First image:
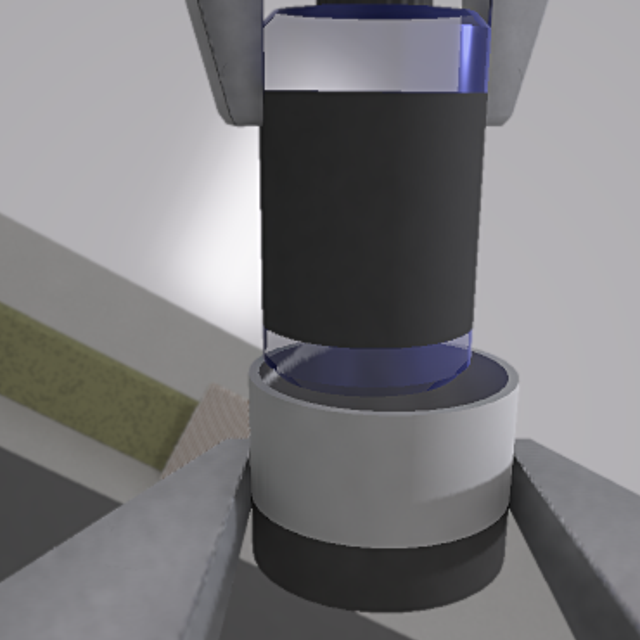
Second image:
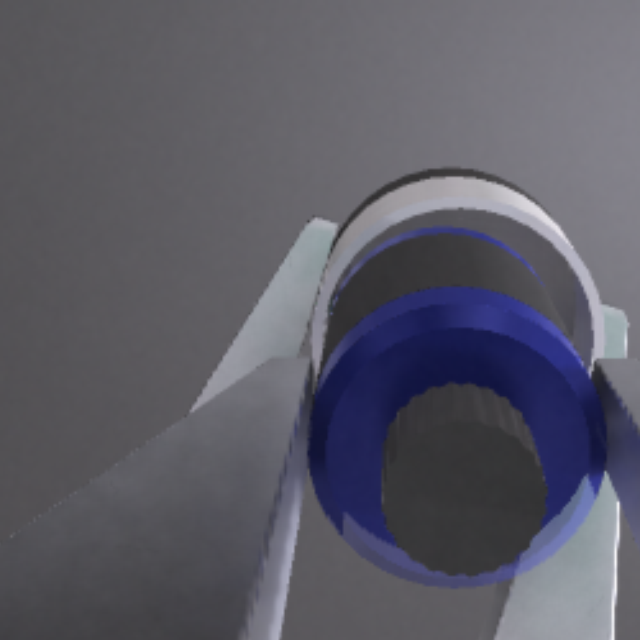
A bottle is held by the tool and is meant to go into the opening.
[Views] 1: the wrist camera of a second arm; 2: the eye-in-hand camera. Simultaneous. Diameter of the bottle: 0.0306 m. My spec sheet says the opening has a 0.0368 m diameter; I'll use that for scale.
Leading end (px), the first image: [366, 368]
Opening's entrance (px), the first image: [383, 370]
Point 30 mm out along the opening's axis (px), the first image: [389, 160]
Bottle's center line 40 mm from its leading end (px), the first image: [372, 81]
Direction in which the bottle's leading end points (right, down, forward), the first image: [-0.01, 0.94, 0.34]
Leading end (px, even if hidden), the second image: [441, 335]
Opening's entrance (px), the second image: [458, 342]
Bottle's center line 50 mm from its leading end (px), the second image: [459, 460]
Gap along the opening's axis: 0.2 mm
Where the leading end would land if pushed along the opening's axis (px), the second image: [441, 335]
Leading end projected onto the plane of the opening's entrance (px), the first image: [366, 369]
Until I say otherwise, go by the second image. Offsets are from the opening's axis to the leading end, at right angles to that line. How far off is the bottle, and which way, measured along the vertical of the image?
1.0 mm toward the top
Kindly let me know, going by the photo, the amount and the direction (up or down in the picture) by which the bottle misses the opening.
Up, 1.0 mm
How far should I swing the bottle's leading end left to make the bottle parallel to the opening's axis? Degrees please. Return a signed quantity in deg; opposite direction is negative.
0
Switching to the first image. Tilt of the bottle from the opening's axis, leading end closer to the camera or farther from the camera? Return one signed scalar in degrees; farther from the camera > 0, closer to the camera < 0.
0
